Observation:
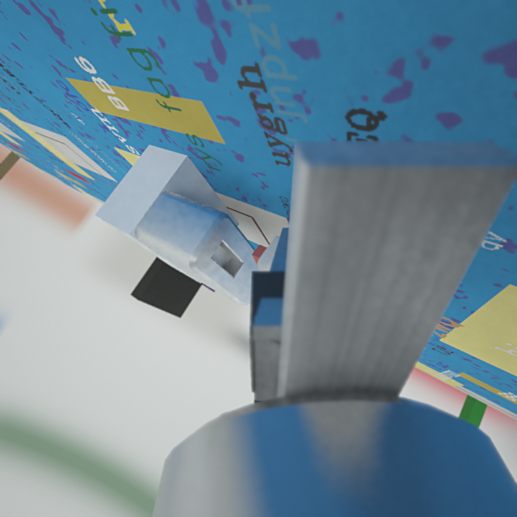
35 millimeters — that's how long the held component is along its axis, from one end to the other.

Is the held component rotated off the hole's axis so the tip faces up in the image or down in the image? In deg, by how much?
0°
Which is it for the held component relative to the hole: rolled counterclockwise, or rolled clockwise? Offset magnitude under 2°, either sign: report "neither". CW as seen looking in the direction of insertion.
Clockwise
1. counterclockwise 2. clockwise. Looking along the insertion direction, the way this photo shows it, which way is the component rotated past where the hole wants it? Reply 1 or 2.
2
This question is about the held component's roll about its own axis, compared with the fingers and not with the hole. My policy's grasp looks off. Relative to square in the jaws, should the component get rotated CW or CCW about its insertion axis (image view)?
CW
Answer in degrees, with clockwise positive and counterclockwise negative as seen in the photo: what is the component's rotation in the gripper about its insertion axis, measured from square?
-25°
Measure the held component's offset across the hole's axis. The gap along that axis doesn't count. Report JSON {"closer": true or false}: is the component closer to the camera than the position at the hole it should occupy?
{"closer": false}
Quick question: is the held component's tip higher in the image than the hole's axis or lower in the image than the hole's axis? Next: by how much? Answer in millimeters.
5.3 mm higher
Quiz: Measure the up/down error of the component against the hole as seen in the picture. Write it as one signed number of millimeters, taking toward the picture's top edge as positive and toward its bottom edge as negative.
+5.3 mm
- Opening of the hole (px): (228, 260)
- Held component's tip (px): (261, 261)
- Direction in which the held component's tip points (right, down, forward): [-0.79, -0.36, 0.49]
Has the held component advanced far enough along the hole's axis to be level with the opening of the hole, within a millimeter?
No
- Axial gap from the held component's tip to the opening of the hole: 13.4 mm
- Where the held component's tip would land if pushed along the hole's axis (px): (235, 249)
